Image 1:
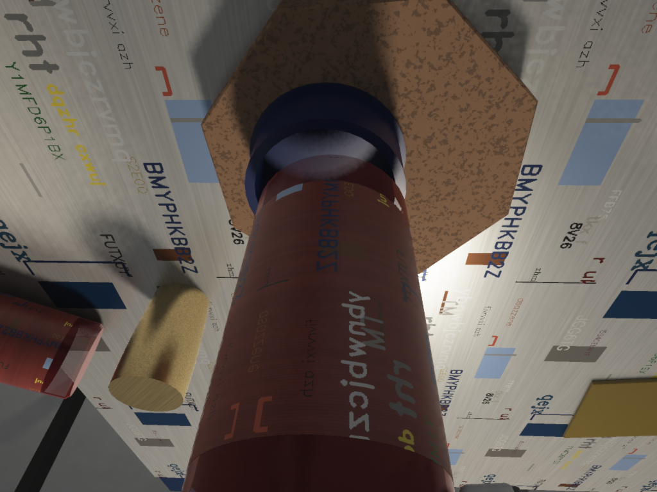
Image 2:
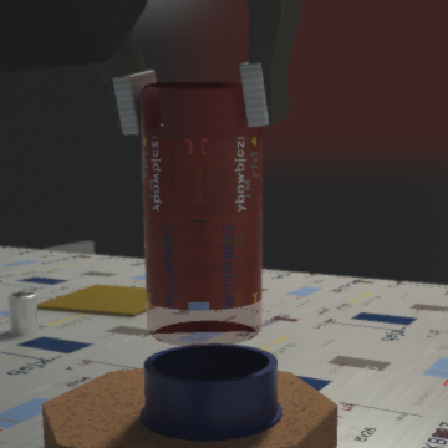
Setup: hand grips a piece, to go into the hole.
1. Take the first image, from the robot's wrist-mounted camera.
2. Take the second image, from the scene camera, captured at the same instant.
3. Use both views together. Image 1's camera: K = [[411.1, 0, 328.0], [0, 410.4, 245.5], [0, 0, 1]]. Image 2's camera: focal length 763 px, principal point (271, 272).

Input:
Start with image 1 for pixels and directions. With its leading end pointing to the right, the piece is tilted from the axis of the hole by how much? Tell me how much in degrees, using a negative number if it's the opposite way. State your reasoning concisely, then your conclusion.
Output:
Leading end at (332, 215)
50 mm back along its center line: (325, 357)
If it were straight, that would be at (325, 357)
The difference has a component of 0.0 px to the left
At about 4.53 px/mm, that's 0.0 / 4.53 = 0.0 mm
Its rear end leans asin(0.0 / 50) = 0° that way
So: 0
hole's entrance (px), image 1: (325, 194)
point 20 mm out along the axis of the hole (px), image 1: (322, 233)
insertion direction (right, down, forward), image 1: [0.04, -0.68, 0.73]
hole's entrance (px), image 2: (210, 361)
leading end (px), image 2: (205, 332)
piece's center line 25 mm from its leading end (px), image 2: (204, 270)
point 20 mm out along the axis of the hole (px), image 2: (210, 312)
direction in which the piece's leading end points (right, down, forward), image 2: [0.00, 0.98, 0.17]
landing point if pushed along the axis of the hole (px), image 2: (205, 360)
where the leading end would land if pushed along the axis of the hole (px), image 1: (333, 194)
